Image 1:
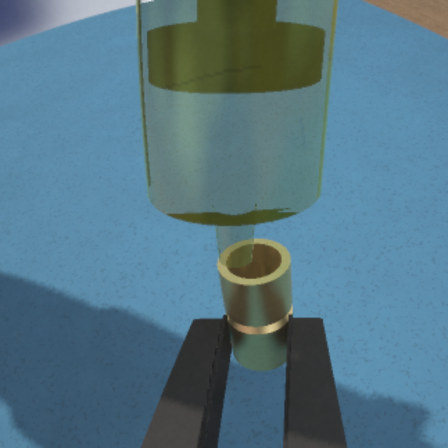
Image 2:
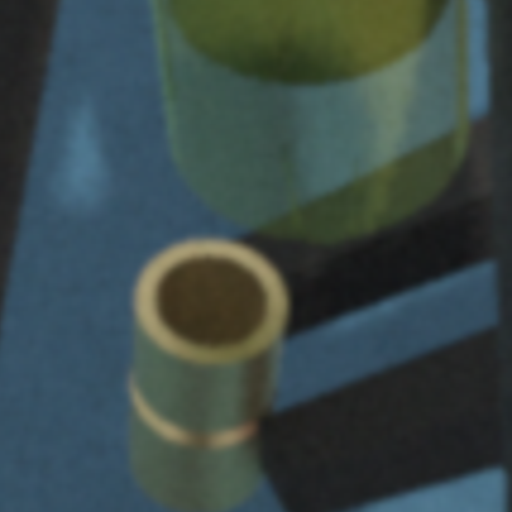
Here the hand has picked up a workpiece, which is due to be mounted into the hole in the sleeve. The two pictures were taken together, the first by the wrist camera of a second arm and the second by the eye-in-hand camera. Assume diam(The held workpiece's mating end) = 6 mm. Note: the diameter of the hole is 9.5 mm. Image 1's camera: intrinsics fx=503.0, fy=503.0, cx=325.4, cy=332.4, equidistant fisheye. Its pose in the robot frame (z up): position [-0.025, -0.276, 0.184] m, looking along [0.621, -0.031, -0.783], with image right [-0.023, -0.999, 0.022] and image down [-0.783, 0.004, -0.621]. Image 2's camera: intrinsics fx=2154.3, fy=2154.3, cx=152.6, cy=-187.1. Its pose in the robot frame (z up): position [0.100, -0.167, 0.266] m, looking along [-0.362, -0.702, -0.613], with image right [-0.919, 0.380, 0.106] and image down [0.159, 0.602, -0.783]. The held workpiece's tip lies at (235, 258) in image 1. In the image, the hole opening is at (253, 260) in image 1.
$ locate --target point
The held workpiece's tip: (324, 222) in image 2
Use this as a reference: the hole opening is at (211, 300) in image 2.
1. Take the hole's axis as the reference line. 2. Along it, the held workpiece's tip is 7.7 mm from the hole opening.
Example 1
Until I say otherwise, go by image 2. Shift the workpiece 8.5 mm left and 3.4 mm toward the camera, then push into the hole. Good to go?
Not yet. Tilt the workpiece's tail end 8° right, pivoting on its tip. Then make that move, and slide it straight in.
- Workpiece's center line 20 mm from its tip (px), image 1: (234, 127)
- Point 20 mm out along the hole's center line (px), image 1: (243, 155)
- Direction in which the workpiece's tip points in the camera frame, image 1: [-0.08, 0.76, 0.65]
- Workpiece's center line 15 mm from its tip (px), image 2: (315, 94)
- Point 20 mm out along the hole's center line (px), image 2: (225, 139)
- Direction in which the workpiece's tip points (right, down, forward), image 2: [0.10, 0.77, 0.63]
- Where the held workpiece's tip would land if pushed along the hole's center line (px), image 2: (316, 280)
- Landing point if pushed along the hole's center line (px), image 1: (241, 297)
